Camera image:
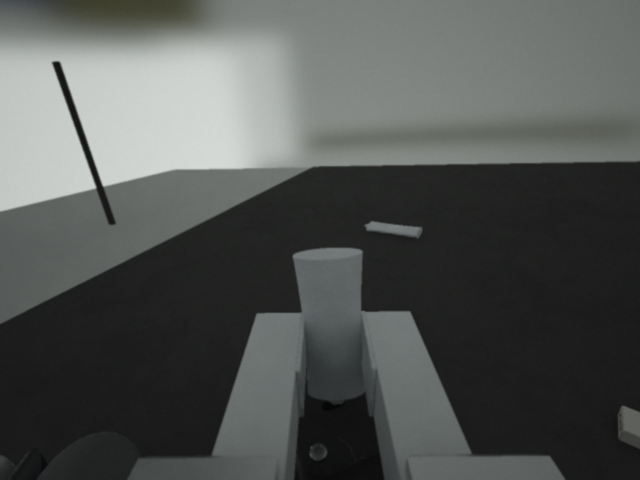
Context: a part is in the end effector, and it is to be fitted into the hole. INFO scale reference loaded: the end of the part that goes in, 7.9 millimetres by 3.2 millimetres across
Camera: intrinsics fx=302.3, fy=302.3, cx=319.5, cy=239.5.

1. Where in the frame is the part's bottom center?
[337, 402]

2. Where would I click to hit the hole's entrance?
[333, 404]

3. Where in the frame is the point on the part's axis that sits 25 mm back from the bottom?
[333, 341]

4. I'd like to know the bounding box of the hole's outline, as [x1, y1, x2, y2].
[322, 397, 345, 411]

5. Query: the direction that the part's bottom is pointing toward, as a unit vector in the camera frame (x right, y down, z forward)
[0.07, 0.94, 0.34]

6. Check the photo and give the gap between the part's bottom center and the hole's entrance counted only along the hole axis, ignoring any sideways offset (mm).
0.2 mm

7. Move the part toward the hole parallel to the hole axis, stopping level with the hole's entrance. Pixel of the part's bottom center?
[337, 402]

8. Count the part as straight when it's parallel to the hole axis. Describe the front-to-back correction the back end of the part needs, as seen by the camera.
Leaning toward the camera

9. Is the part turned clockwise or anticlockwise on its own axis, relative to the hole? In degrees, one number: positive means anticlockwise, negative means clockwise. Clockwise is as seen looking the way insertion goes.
-20

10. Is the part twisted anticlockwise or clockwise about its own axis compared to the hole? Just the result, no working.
clockwise

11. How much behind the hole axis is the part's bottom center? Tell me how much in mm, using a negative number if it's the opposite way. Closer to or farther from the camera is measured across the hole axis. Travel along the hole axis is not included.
0.5

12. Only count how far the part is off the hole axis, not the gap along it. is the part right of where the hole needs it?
yes

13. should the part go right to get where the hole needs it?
no
